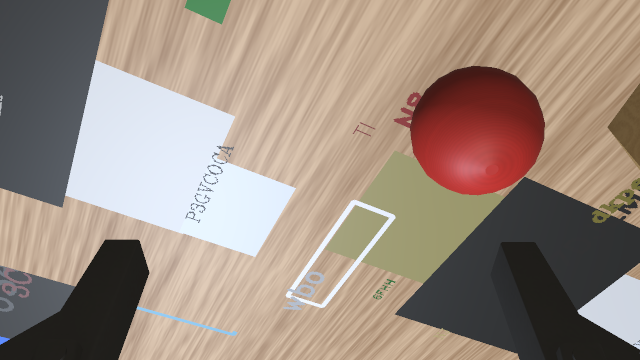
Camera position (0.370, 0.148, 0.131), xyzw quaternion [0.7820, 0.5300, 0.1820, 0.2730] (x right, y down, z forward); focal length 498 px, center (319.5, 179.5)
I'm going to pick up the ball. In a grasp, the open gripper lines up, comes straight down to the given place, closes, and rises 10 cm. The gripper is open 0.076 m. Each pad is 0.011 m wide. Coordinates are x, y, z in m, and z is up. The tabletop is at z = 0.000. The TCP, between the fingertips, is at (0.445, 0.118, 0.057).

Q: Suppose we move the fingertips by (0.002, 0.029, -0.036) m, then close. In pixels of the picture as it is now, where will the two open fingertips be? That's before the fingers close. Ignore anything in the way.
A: (280, 133) and (569, 135)

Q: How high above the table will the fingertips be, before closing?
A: 0.020 m

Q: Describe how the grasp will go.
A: It's held firmly, and lifts cleanly.

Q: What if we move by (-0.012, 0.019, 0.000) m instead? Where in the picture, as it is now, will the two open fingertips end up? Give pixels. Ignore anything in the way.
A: (193, 194) and (583, 197)

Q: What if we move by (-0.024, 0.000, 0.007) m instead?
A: (56, 200) and (483, 203)

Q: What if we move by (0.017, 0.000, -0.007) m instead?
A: (191, 279) and (498, 281)

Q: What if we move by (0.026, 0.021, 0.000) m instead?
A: (284, 304) and (604, 307)

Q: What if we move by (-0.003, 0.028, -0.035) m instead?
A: (269, 120) and (567, 122)

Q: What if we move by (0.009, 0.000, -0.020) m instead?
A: (187, 222) and (480, 224)

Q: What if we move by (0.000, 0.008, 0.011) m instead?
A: (163, 288) and (550, 290)
